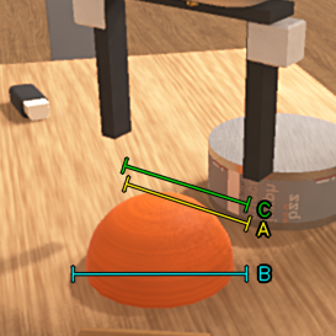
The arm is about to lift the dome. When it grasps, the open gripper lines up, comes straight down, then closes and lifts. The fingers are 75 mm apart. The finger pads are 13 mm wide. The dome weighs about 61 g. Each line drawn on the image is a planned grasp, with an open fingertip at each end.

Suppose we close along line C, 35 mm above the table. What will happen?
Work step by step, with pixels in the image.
Open fingertips: (124, 165) and (247, 204)
Way in: clear.
Between the pads: nothing. They close 2 mm short of it.
Answer: The fingers miss it, and close on air.
